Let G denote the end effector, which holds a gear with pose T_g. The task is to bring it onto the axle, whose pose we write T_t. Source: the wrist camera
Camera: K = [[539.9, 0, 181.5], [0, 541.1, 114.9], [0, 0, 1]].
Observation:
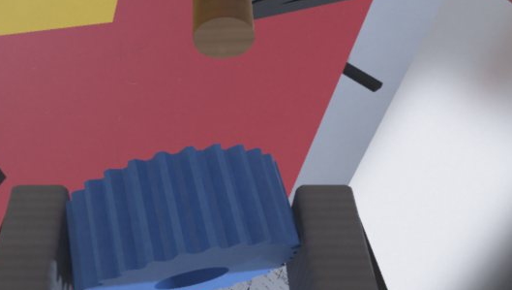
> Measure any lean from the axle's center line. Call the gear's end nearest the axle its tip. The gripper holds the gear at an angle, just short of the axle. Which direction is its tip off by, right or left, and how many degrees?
Left, 12.2 degrees

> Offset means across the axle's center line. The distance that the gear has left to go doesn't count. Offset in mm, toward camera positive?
-5.0 mm

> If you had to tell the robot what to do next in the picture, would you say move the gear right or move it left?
I'd say move it right.

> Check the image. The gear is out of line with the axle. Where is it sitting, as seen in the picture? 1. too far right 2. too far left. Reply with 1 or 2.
2

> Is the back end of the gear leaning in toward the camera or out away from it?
away

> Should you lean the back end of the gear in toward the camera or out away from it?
toward

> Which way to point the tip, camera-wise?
Away from the camera.
